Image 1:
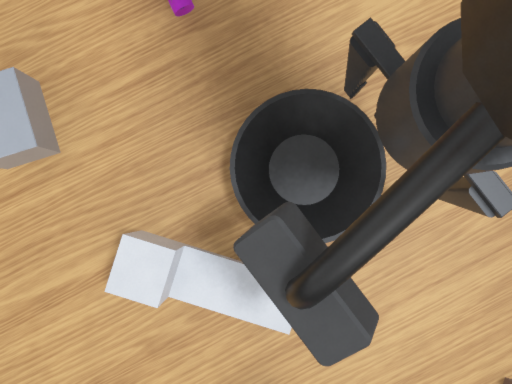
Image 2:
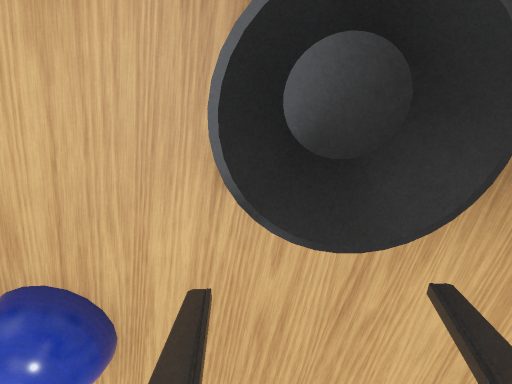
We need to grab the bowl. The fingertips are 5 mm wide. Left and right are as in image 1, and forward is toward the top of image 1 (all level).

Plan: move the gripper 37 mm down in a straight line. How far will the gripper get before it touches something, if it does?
About 30 mm
